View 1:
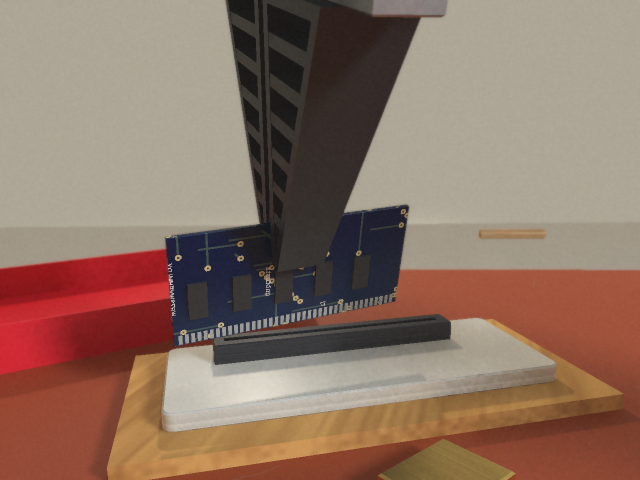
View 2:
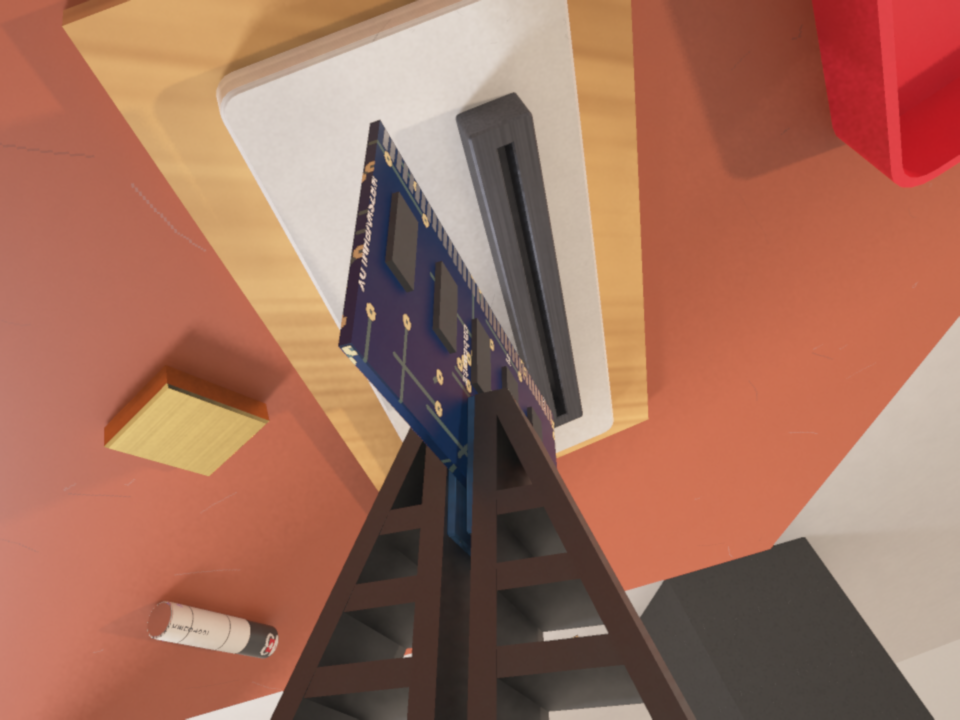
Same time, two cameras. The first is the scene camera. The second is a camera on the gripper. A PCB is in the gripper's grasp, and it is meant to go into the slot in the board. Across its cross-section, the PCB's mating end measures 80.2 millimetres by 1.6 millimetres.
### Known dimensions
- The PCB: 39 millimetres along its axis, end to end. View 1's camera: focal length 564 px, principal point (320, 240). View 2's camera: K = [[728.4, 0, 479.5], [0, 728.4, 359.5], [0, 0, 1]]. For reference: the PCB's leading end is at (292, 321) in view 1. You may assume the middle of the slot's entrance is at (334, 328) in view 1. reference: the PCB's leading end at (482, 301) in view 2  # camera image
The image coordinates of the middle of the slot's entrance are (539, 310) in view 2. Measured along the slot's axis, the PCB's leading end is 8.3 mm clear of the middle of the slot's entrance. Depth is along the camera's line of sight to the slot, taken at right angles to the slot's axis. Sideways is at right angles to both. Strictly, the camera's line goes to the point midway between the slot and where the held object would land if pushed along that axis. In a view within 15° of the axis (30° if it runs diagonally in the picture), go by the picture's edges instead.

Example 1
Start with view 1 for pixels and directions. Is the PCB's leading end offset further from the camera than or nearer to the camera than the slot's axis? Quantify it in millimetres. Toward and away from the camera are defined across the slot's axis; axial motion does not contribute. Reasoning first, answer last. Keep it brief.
View 1: leading end at (292, 321), slot at (334, 328)
View 2: leading end at (482, 301), slot at (539, 310)
Let g be the gap along the axis, d the offset away from view 1's camera, and s the offset to the right in view 1
s ≈ -15.0 mm
In view 1 it looks 2.7 mm out along the axis: 0.95 g + 0.32 d + 0.01 s = 2.7
In view 2 it looks -8.0 mm across the axis (right is positive): 0.92 d - 0.4 s = -8.0
Solving: g = 8.1 mm, d = -15.2 mm
Answer: Nearer, 15.2 mm
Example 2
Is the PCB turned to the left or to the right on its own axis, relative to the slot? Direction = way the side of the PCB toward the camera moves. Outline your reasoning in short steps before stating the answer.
Across its leading end, its midline runs from (179, 344) to (389, 301)
Matched to the slot, that would run from (178, 331) to (397, 312)
So it's rolled about 10° to the right
Answer: Right
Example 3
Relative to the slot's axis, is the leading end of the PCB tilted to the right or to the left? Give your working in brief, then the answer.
Leading end at (292, 321)
10 mm back along its center line: (293, 297)
If it were straight, that would be at (291, 293)
The difference has a component of 2.3 px to the right
At about 2.95 px/mm, that's 2.3 / 2.95 = 0.8 mm
Its rear end leans asin(0.8 / 10) = 5° that way, so its leading end points to the left
Answer: Left
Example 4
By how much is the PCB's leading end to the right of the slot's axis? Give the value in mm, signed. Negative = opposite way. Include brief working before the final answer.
Leading end at (292, 321), slot at (334, 328)
Gap along the axis ≈ 8.3 mm
Pushed straight in, it lands at (293, 344)
Its miss has a component of 41.6 px to the left
Scale that way ≈ 2.77 px/mm
Offset = 41.6 / 2.77 = 15.0 mm
Answer: -15.0
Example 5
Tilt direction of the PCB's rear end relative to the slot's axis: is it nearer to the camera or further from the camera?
Nearer
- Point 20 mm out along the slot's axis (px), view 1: (333, 276)
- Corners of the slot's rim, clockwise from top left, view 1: (226, 338), (431, 317), (434, 319), (227, 340)
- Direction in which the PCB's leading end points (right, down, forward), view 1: [-0.06, 0.87, 0.48]
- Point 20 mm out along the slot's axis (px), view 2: (580, 380)
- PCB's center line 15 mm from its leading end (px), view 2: (483, 369)
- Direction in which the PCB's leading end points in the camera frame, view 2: [0.00, -0.80, 0.60]
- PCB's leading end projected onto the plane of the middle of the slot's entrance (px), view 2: (467, 271)
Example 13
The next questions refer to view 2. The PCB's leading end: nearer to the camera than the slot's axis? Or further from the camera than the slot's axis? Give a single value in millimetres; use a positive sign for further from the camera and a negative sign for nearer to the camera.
-19.5
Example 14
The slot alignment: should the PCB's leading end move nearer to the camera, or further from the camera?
Further
